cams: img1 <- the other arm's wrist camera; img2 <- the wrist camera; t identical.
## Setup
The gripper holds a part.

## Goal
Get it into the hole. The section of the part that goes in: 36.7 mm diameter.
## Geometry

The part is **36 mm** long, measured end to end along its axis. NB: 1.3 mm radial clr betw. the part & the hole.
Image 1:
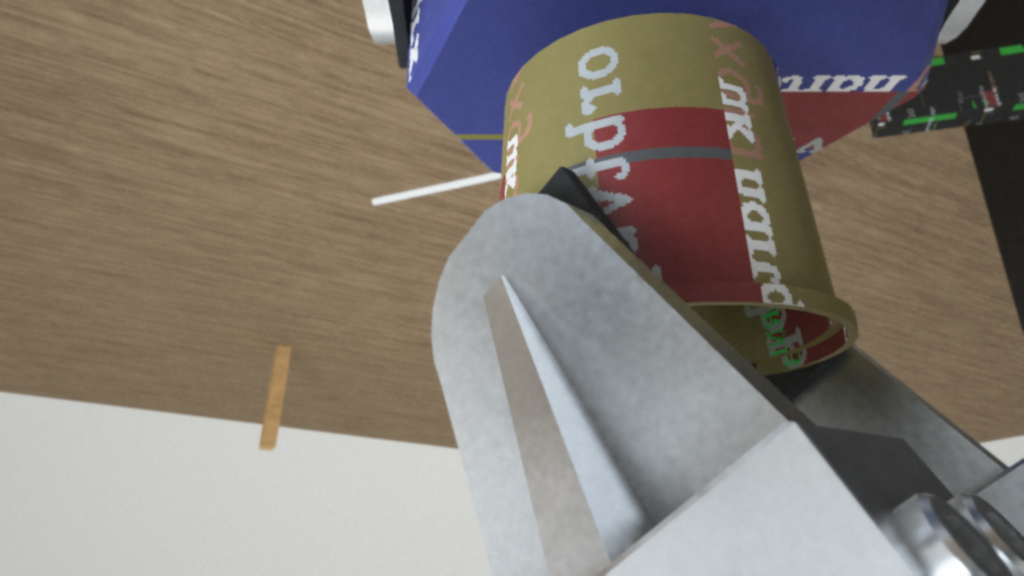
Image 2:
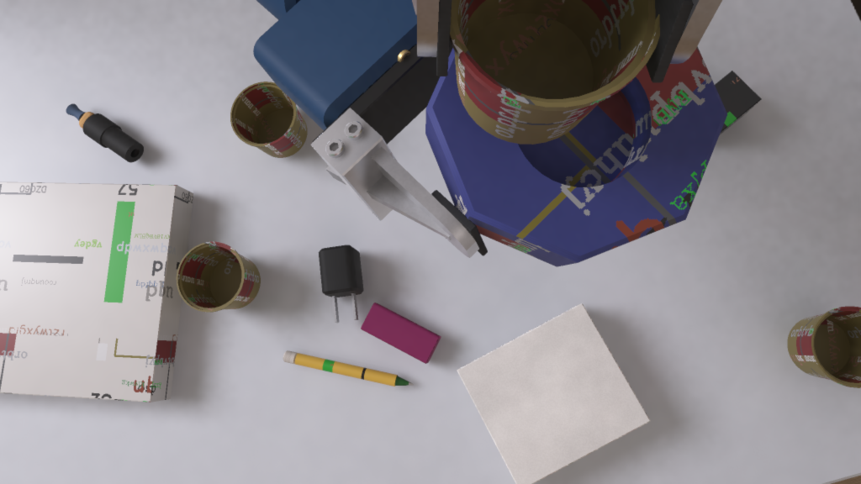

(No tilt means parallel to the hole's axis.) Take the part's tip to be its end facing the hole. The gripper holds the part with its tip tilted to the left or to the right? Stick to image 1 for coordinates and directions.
The tip is tilted to the left.
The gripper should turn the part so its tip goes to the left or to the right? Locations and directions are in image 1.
So the tip goes to the right.
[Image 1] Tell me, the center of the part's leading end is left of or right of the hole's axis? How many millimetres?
left, 3 mm
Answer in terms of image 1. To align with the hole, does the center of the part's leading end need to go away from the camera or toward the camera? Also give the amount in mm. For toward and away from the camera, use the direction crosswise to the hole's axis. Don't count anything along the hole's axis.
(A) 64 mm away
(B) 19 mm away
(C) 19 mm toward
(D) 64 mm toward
B
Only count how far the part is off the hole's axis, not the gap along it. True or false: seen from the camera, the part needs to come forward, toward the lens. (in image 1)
False
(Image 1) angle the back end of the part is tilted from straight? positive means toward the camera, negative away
+3°
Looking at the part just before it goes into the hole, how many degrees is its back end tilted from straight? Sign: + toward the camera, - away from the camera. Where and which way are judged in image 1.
+3°
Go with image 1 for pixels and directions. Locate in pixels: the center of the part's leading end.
[636, 104]
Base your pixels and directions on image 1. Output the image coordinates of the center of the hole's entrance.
[657, 104]
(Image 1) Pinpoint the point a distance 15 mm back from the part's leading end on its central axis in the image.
[645, 201]
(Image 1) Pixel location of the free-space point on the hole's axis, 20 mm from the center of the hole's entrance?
[664, 215]
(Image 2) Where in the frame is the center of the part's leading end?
[526, 77]
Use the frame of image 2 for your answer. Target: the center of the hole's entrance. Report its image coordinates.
[582, 118]
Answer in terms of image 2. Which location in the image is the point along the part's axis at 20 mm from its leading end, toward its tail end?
[539, 40]
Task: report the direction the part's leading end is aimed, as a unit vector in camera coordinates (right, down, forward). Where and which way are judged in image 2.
[0.00, 0.14, 0.99]
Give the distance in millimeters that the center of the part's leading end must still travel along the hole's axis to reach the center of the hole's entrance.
11 mm
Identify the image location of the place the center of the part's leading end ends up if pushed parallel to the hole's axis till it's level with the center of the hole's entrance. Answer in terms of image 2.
[519, 90]
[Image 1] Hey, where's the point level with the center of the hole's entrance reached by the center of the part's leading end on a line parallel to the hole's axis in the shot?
[632, 38]
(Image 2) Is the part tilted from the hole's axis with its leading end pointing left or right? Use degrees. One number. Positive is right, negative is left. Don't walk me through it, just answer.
1
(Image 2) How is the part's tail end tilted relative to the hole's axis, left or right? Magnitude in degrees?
left, 1°
